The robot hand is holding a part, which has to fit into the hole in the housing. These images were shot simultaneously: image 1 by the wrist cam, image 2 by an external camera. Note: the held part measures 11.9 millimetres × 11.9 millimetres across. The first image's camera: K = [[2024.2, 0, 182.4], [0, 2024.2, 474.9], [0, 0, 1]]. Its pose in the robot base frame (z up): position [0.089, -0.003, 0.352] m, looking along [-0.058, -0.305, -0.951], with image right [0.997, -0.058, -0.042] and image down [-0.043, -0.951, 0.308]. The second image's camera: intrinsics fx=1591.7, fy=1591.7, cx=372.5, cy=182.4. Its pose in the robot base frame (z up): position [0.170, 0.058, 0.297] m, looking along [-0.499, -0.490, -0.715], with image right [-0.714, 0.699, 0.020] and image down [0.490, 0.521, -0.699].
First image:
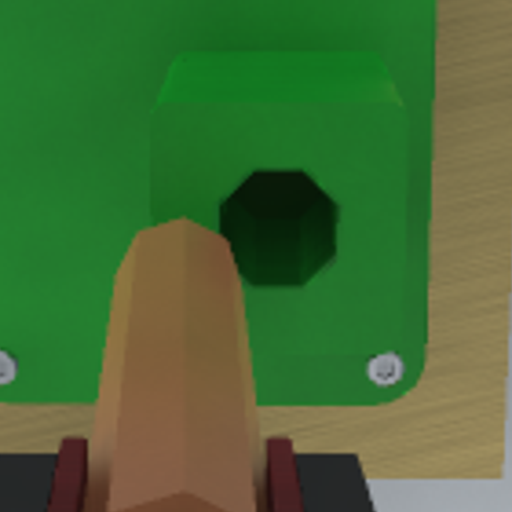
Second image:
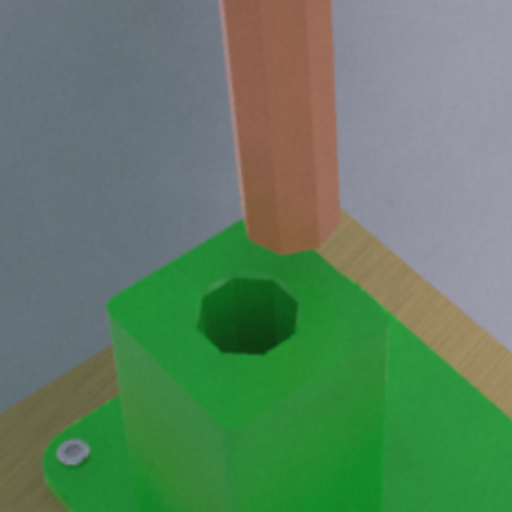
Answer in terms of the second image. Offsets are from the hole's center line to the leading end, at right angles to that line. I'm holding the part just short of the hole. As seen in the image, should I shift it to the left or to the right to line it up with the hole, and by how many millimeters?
To the left, 6.0 mm

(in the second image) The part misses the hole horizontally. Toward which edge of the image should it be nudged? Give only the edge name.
left

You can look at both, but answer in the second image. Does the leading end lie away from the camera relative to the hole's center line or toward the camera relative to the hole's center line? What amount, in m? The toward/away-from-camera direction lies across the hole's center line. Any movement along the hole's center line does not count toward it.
away, 0.0090 m

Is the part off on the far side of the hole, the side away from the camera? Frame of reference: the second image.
Yes

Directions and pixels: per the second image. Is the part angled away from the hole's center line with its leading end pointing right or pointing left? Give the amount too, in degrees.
right, 2°
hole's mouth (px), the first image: [278, 230]
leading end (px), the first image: [178, 279]
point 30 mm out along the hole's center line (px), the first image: [279, 293]
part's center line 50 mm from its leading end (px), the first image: [177, 416]
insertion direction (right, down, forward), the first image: [0.04, -0.31, 0.95]
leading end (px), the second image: [290, 216]
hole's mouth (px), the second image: [247, 312]
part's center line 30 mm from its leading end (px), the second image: [277, 43]
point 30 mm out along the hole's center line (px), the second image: [238, 144]
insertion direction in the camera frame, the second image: [-0.02, 0.70, 0.71]
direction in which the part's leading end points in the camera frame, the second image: [0.01, 0.68, 0.73]
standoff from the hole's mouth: 0.0080 m
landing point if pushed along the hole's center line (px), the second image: [291, 258]
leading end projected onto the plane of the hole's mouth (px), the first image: [182, 263]

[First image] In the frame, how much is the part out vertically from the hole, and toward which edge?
3.6 mm, toward the bottom edge

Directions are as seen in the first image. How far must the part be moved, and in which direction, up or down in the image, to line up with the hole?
3.6 mm up
